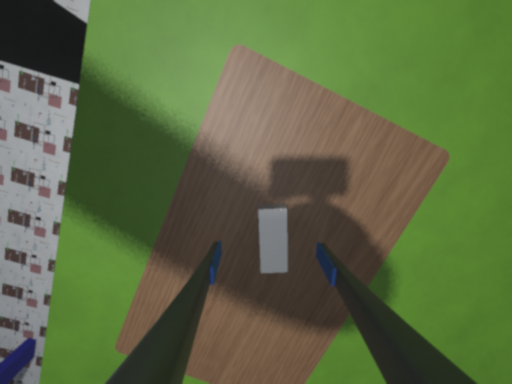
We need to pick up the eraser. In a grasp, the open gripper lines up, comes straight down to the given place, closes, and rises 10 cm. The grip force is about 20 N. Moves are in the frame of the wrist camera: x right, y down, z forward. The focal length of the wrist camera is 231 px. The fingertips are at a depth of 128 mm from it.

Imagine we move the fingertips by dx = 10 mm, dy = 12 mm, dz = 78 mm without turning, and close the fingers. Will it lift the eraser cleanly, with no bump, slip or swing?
Yes

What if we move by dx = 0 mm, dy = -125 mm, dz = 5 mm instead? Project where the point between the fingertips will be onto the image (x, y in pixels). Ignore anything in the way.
(268, 27)

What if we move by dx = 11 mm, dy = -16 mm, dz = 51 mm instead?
(279, 211)

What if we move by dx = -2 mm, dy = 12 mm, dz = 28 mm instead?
(264, 255)
